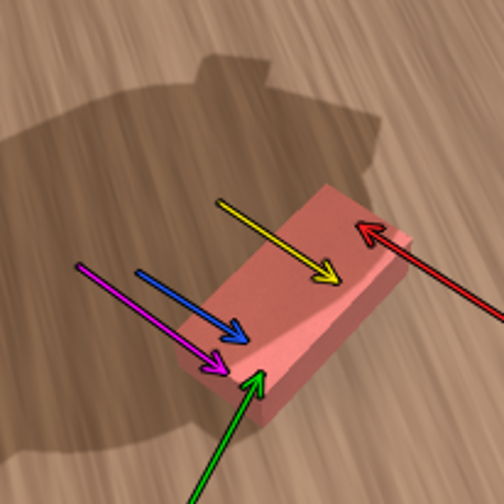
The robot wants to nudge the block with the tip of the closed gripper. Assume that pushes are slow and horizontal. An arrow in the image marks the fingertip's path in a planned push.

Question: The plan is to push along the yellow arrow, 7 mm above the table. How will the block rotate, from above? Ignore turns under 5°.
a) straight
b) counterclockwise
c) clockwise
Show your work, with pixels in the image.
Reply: The push goes from (219, 202) to (336, 281).
In the image, it goes mostly right.
The center of mass is at (295, 302).
The push's line passes above the center of mass.
Pushing right, above the center of mass, turns it clockwise.
Answer: c
